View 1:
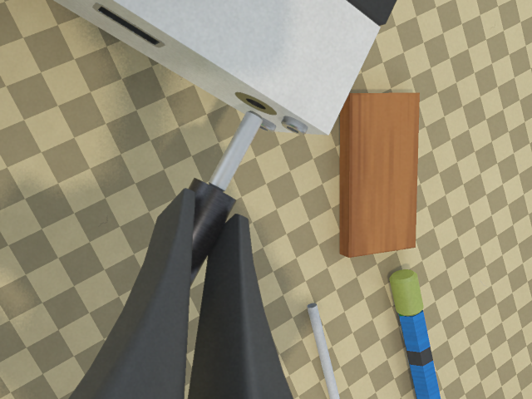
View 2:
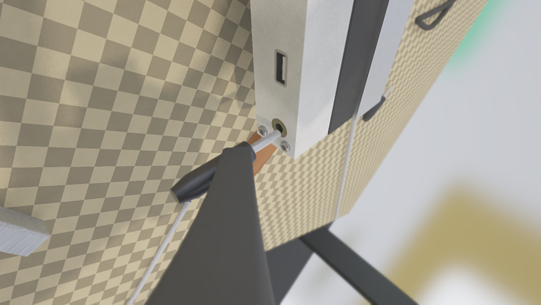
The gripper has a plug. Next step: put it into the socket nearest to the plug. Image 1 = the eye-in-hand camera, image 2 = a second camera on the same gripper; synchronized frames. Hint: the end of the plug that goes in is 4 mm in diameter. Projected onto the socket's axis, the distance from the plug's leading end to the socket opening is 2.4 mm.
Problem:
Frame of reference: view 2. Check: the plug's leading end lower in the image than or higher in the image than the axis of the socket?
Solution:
lower
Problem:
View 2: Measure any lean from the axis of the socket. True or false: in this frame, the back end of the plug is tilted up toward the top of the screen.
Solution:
True
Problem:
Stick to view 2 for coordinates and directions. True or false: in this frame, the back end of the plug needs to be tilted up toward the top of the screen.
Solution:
False
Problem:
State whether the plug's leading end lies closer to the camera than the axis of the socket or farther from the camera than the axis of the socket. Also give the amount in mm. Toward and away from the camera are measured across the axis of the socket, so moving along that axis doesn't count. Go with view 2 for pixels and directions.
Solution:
closer, 1.2 mm
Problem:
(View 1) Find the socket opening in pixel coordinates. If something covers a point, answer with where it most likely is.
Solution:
(255, 103)
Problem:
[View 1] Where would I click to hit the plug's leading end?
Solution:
(255, 114)
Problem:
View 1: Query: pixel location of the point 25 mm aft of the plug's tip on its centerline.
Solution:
(199, 218)
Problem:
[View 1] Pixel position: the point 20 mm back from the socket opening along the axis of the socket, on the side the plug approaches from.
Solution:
(214, 187)
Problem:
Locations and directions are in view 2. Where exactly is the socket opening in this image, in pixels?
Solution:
(279, 128)
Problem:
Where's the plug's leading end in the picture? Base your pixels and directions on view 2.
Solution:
(278, 133)
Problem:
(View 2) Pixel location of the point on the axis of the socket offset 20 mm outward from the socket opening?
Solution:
(246, 149)
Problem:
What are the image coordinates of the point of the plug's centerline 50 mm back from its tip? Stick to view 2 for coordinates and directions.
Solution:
(181, 192)
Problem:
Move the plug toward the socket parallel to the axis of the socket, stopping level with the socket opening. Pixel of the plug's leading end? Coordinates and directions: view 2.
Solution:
(282, 130)
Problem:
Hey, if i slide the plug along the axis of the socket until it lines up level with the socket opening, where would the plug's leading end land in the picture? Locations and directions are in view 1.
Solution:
(260, 104)
